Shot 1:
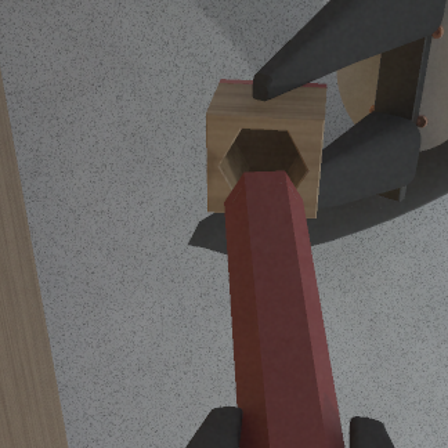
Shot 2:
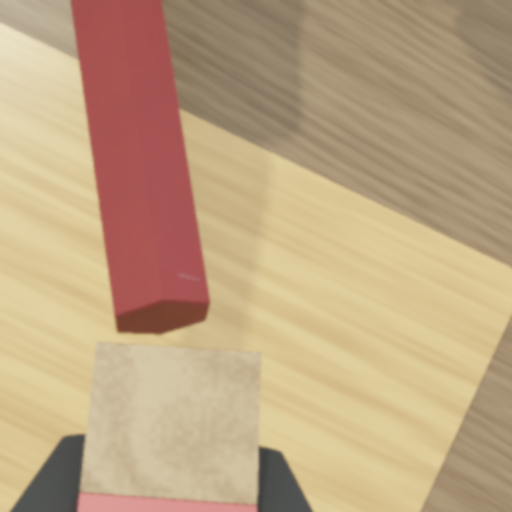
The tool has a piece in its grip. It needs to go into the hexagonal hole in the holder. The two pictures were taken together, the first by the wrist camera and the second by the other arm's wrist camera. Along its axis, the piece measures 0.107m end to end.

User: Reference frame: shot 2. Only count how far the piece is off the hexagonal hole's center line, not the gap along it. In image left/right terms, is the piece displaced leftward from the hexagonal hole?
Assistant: Yes

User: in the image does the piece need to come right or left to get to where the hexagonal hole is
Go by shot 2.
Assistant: right

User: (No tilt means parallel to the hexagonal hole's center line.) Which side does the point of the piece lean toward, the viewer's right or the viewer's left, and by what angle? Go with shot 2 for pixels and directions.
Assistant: The viewer's right, 12.4°

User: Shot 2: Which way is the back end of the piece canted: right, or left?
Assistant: It's canted left.

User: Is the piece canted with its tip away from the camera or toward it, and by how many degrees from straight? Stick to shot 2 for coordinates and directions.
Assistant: Tip away from the camera, 9.5°

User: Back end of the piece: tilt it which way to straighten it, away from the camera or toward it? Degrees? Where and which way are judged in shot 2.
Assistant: Away from the camera, 9.5°

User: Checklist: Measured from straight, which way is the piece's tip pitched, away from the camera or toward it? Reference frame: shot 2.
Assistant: The tip is pitched 9.5° away from the camera.

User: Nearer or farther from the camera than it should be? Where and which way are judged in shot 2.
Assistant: nearer

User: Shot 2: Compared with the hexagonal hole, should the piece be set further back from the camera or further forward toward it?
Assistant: Further back

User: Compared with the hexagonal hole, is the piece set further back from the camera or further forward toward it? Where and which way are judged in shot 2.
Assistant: Further forward
